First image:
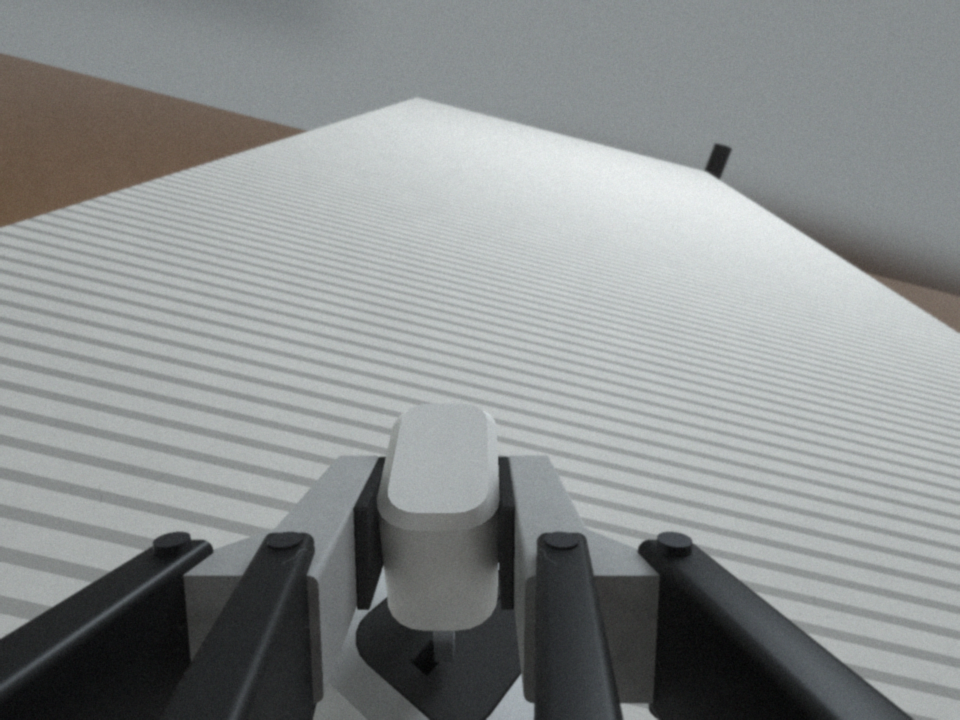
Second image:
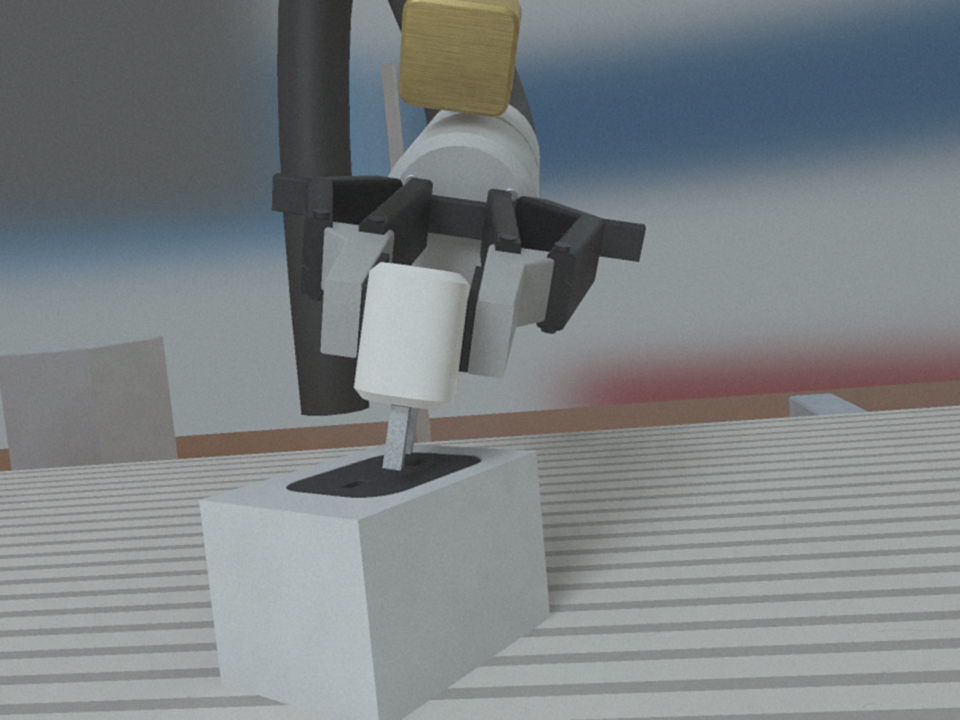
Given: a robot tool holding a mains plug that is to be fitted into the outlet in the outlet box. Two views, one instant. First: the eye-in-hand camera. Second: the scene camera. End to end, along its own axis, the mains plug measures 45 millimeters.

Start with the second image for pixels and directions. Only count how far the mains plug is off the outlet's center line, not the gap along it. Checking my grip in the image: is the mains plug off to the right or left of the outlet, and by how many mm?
Right, 3 mm

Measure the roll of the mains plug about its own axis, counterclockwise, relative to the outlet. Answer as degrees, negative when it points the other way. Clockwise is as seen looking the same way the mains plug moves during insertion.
+35

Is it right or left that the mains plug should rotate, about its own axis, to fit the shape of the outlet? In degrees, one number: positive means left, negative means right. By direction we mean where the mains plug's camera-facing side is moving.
+35

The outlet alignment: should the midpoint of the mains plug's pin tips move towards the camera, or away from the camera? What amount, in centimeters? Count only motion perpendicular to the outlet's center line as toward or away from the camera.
0.3 cm away

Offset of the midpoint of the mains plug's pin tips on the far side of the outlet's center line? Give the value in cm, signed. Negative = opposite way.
-0.3

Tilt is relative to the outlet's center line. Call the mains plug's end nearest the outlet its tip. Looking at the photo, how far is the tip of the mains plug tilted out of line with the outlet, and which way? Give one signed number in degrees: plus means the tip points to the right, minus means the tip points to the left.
-13°

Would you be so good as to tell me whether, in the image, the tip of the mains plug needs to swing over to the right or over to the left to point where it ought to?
It needs to swing 13° over to the right.

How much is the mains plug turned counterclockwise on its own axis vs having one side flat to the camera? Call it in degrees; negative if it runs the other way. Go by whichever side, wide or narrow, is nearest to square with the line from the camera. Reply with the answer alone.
-5
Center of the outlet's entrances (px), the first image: (458, 626)
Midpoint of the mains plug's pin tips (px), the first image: (447, 606)
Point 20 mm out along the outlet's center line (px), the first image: (478, 564)
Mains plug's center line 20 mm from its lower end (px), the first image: (445, 544)
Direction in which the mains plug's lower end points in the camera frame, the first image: [0.00, 0.87, 0.49]
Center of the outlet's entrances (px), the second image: (386, 472)
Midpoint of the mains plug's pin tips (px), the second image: (398, 460)
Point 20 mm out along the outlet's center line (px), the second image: (378, 389)
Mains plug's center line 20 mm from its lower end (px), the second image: (409, 376)
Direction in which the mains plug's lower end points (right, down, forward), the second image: [-0.14, 0.99, 0.06]
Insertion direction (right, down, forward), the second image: [0.09, 0.99, 0.09]
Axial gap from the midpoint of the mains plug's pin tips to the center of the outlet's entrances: 0.3 cm
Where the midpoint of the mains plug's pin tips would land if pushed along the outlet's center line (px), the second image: (399, 473)
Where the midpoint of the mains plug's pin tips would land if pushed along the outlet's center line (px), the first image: (444, 615)

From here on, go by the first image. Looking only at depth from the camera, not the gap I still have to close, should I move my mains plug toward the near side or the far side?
Toward the near side.

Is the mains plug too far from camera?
Yes
